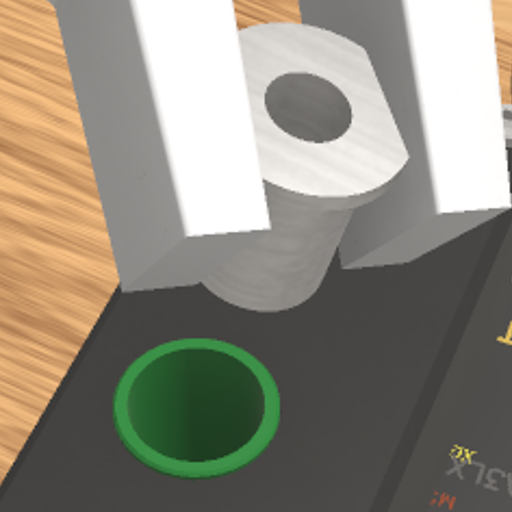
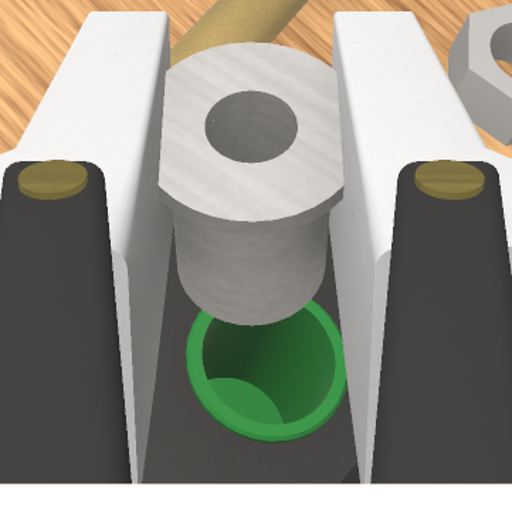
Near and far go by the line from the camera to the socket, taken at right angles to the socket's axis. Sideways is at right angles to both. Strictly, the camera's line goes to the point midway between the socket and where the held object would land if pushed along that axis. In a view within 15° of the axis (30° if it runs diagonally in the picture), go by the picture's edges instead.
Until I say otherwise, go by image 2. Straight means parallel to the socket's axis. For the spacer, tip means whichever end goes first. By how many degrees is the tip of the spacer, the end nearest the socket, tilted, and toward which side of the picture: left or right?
13° to the right
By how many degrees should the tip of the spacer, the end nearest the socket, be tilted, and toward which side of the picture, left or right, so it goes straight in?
13° to the left
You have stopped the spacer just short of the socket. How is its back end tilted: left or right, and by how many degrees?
Left, 13°
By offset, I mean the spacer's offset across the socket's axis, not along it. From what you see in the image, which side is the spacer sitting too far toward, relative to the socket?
The left
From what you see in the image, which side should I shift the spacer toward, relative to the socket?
The right
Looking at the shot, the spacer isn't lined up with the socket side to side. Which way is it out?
Left
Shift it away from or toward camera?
Away
